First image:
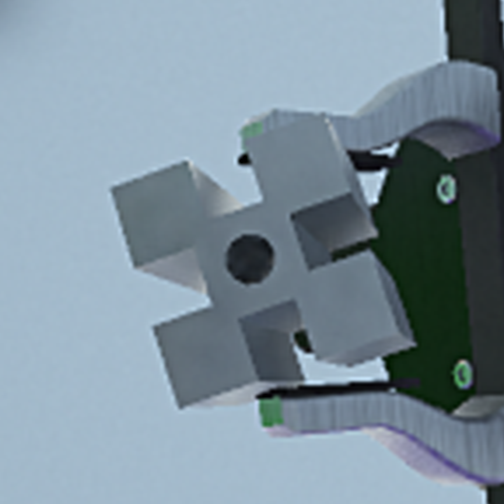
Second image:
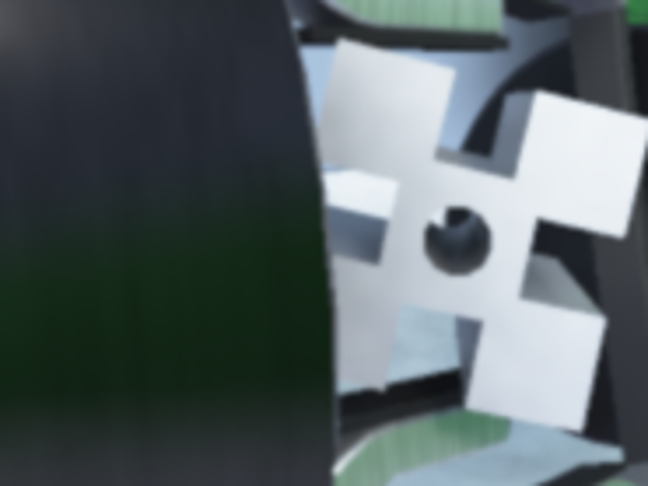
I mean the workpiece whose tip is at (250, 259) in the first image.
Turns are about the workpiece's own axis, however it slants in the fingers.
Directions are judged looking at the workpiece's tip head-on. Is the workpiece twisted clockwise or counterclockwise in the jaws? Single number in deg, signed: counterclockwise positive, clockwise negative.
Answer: 14
